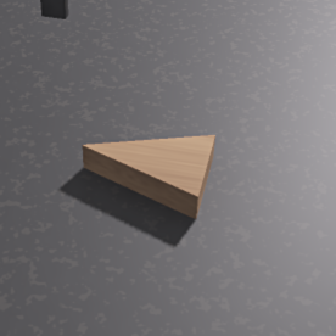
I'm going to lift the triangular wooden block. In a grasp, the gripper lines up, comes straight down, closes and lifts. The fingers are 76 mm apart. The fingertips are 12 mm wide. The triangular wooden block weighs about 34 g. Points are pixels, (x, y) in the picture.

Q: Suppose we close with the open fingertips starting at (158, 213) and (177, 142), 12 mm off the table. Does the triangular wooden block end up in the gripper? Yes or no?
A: Yes
